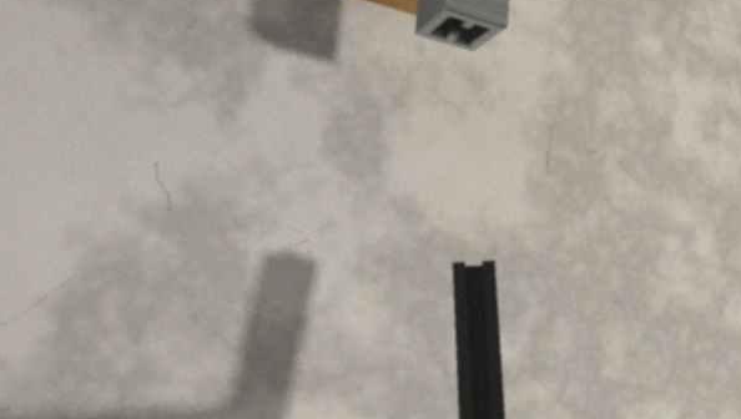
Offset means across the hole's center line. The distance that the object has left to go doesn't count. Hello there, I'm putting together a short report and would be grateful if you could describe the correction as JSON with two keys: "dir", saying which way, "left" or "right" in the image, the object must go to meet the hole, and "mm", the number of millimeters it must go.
{"dir": "left", "mm": 5.3}

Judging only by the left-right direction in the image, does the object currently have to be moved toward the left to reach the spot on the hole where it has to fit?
Yes

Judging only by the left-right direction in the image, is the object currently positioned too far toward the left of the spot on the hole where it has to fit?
No

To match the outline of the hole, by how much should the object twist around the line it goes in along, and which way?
Clockwise, 29°.

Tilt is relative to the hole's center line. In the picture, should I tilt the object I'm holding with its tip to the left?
No

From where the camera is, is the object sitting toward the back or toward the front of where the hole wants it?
back

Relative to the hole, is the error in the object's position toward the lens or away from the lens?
Away from the lens

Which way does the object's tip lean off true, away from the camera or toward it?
Away
